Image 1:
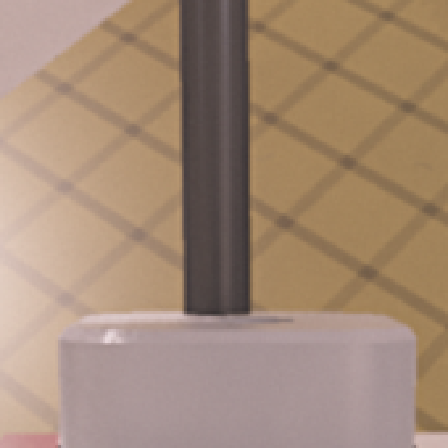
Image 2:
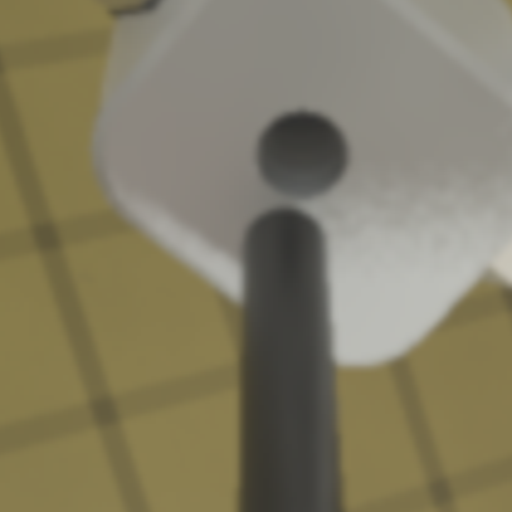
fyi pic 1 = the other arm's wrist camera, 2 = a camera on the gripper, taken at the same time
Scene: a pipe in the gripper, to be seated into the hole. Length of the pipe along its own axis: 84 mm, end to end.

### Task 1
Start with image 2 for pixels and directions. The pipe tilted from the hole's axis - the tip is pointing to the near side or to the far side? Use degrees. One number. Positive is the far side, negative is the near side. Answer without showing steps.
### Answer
-0.6

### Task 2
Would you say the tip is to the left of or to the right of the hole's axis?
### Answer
Left

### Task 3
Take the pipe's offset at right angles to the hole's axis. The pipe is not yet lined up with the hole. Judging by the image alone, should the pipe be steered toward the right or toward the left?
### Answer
Toward the right

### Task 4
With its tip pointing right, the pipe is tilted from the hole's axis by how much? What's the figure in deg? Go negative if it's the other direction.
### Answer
-0.3

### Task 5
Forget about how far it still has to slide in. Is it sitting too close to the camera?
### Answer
No
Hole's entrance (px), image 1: (256, 320)
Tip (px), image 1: (217, 313)
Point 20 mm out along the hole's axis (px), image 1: (257, 84)
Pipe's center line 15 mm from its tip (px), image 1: (215, 148)
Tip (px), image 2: (285, 247)
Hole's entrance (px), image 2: (302, 155)
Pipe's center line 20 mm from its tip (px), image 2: (287, 369)
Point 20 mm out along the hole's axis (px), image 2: (305, 266)
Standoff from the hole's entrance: 0.2 mm
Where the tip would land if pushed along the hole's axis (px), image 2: (285, 246)
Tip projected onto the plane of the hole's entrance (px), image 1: (217, 315)
